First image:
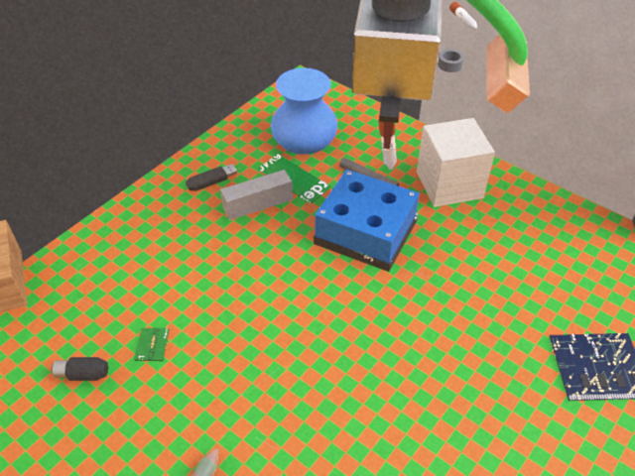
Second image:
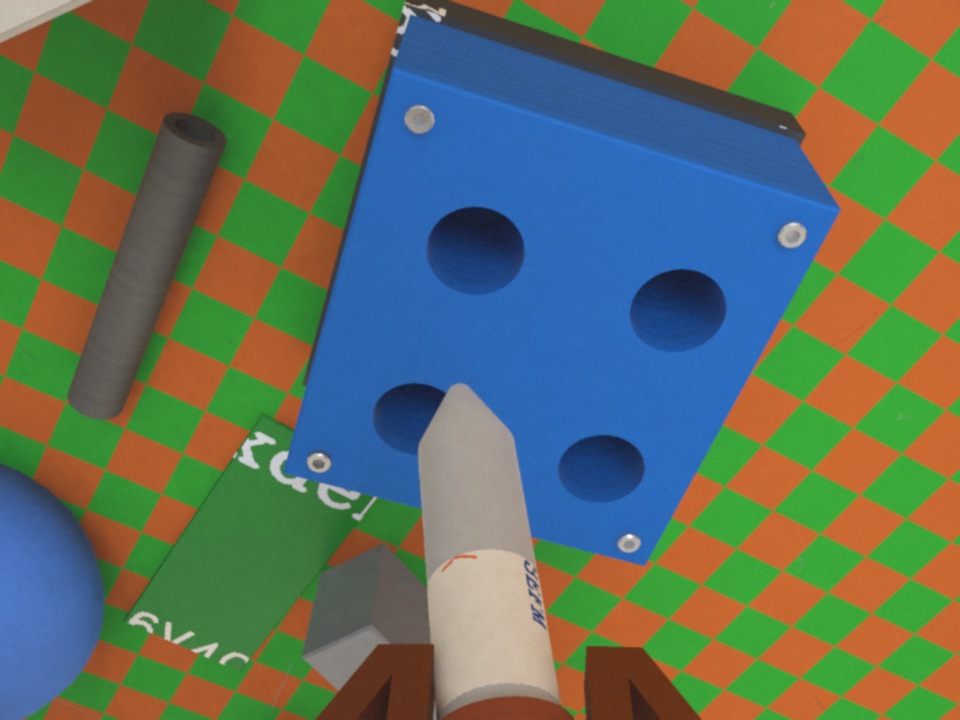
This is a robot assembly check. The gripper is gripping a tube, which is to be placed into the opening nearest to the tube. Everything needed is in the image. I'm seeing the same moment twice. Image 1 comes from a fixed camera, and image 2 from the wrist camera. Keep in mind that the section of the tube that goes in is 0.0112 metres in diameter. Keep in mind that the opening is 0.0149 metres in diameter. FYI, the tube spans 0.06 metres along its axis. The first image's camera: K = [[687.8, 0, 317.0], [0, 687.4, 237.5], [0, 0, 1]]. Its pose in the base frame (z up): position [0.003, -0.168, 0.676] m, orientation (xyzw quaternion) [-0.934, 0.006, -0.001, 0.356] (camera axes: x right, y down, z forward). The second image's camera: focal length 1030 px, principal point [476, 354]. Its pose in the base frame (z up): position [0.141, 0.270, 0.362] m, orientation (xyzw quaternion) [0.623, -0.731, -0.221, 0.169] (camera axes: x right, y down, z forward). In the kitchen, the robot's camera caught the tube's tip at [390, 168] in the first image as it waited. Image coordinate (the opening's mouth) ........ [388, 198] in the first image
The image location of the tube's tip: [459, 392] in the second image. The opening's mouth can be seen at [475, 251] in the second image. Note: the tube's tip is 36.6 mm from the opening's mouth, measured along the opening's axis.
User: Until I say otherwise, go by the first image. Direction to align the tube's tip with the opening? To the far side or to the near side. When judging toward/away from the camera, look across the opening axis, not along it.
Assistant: Near side

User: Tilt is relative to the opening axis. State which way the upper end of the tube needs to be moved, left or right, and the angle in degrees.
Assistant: Right, 8 degrees

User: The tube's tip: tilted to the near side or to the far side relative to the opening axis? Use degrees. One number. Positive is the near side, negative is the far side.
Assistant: -7

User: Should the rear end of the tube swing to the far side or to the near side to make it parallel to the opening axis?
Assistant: Far side

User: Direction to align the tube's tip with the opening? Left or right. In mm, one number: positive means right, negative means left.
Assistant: 0.7

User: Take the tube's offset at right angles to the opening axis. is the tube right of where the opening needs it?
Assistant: no
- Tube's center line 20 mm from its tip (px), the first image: [389, 153]
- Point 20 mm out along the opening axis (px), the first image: [390, 182]
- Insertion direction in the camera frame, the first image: [0.00, 0.67, 0.75]
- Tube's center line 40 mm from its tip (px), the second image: [494, 679]
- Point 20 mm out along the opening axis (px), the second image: [471, 318]
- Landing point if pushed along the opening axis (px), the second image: [469, 256]
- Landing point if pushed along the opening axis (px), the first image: [387, 197]

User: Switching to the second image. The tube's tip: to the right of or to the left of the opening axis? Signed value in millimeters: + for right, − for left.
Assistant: -0.8
